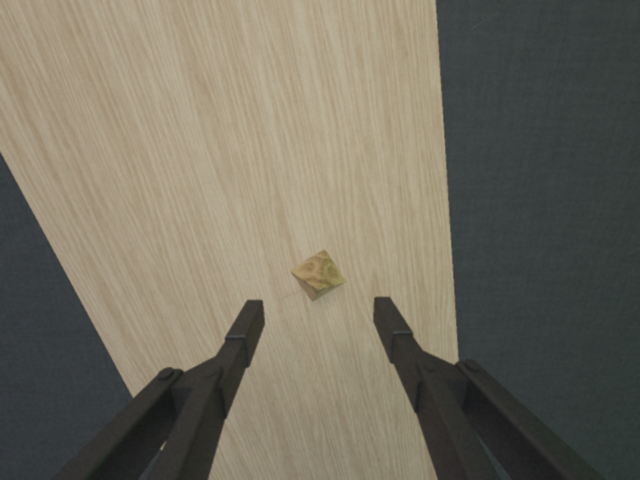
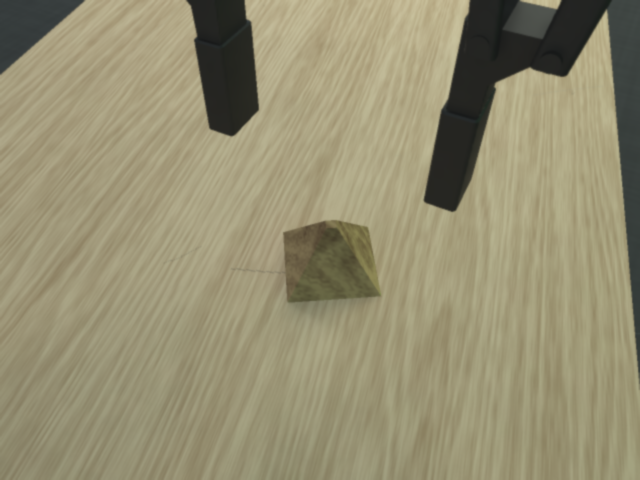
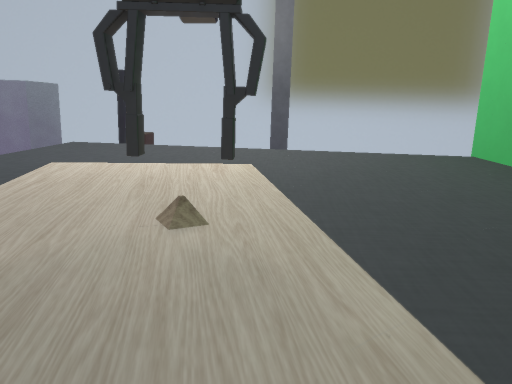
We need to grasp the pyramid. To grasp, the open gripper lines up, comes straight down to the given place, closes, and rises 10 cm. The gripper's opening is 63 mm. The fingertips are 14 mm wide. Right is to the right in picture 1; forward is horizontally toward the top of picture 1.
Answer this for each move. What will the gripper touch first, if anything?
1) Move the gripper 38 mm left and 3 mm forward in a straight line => Nothing
